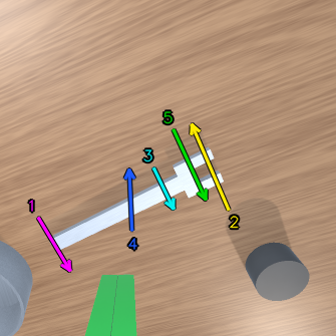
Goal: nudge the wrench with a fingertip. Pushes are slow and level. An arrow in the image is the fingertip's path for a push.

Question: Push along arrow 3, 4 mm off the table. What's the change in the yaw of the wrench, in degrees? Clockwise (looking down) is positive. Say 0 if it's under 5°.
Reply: 19
